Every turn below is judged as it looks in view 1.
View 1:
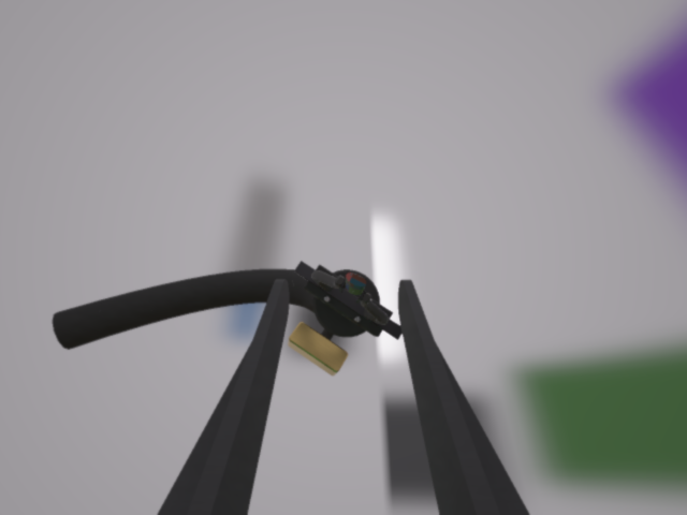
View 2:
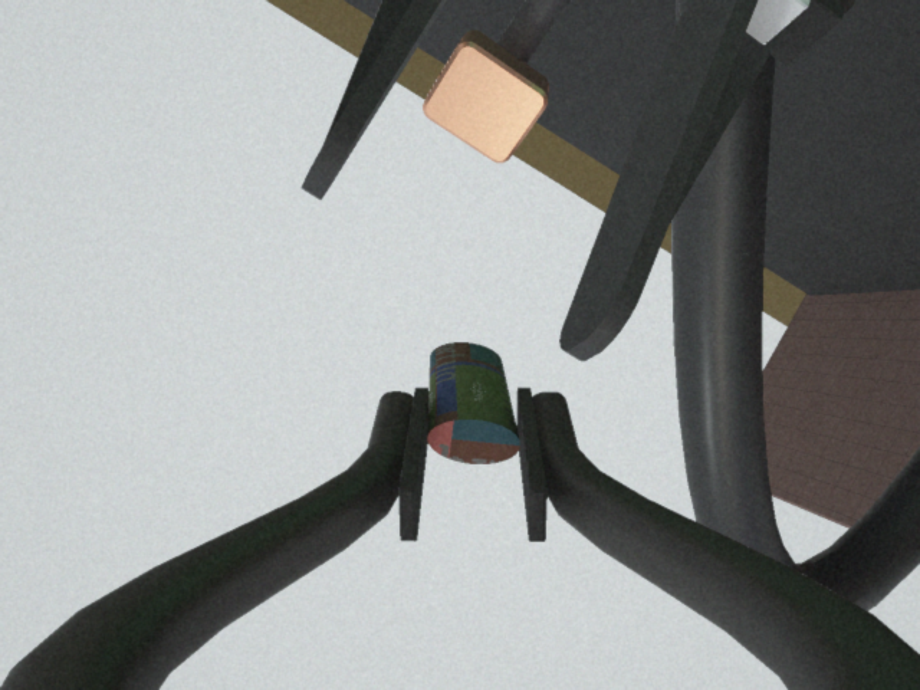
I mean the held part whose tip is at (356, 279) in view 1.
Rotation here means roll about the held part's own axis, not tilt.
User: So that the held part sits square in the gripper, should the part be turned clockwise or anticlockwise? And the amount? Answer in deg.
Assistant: clockwise, 7°
